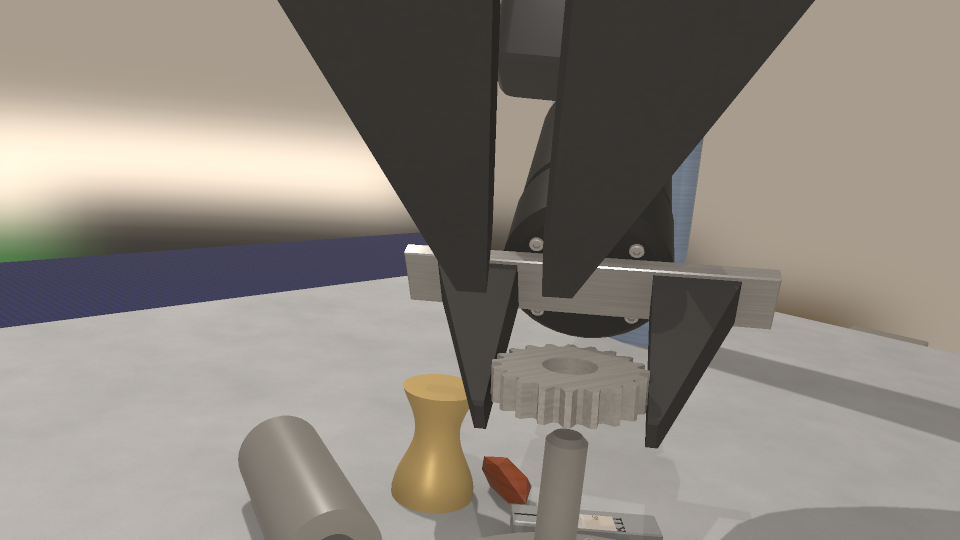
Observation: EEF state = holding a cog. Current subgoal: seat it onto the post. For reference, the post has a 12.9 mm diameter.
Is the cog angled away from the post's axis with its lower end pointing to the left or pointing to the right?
Right
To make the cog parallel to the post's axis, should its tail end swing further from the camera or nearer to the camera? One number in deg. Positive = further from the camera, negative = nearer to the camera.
0
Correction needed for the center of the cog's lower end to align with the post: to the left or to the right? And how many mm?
Right, 1.2 mm
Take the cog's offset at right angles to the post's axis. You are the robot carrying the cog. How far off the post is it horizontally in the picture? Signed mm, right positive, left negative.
-1.2 mm
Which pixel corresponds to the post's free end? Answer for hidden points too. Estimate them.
(567, 434)
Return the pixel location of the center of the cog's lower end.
(568, 398)
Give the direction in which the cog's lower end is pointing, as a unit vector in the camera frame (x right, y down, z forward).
[-0.04, 0.98, 0.18]
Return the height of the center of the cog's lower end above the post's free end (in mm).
11.7 mm
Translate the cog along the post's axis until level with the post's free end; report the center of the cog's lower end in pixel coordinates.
(563, 435)
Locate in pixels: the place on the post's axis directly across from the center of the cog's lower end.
(572, 397)
